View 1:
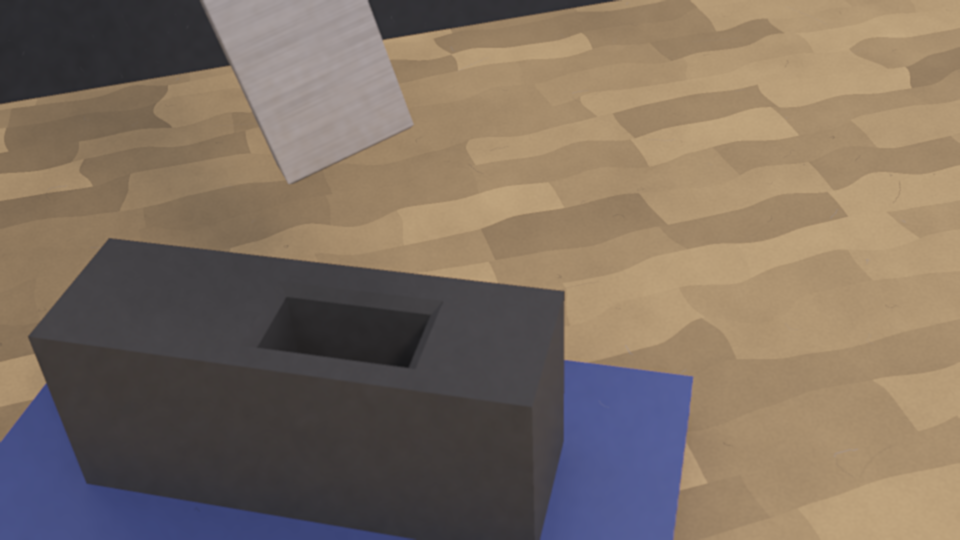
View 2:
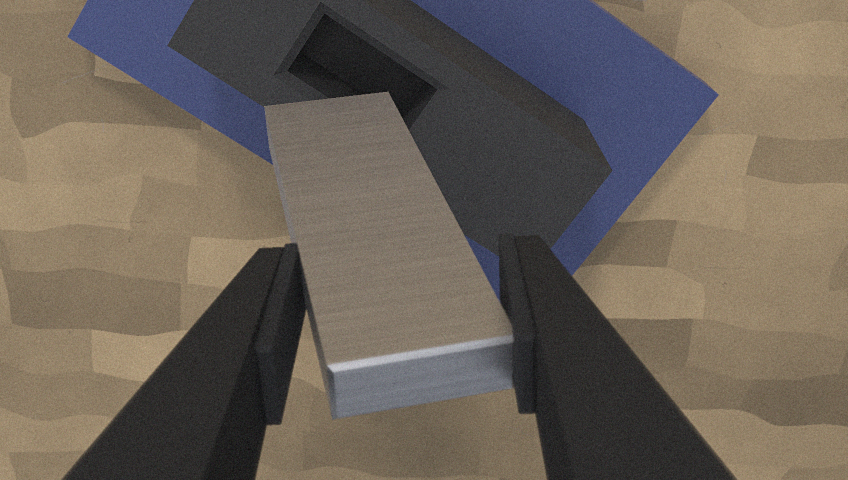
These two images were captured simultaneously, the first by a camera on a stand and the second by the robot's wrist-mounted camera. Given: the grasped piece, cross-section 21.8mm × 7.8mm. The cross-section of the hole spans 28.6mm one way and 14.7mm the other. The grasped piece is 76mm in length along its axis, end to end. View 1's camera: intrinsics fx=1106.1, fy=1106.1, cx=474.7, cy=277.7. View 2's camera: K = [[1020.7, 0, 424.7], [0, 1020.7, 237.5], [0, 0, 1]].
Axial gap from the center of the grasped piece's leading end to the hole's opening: 38 mm
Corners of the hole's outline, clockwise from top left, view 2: (323, 15), (437, 91), (399, 146), (286, 73)
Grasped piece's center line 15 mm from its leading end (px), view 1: (311, 65)
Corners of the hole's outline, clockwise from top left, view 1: (284, 288), (430, 306), (407, 359), (254, 339)
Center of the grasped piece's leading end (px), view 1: (346, 148)
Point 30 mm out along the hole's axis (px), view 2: (355, 122)

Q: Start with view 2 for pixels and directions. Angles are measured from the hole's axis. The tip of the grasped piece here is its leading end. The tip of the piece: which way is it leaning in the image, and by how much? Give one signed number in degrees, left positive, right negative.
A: 12°

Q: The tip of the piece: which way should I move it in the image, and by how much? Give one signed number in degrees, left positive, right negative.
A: -12°

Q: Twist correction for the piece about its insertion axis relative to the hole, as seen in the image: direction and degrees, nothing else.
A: clockwise 37°

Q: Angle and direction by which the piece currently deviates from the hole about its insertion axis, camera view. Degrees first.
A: 37° counterclockwise

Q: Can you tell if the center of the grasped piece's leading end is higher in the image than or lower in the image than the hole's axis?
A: Higher

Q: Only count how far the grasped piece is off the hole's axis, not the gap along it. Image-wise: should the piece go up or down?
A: Down
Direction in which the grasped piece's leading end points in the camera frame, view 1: [0.29, 0.77, 0.56]
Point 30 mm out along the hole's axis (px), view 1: (321, 185)
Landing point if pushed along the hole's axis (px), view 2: (341, 68)
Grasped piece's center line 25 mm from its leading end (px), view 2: (351, 180)
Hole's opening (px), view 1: (343, 322)
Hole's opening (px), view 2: (362, 82)
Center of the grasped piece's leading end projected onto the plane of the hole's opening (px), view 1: (371, 326)
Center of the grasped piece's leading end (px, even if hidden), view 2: (328, 118)

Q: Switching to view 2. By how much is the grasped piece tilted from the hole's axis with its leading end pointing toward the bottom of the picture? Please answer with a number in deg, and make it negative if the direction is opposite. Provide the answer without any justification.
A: -7

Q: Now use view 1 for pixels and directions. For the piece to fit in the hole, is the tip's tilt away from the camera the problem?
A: No

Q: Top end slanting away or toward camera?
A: away

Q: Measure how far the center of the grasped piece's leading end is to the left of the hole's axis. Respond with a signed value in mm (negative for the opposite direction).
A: -5

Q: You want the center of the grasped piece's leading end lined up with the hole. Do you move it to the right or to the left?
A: Left
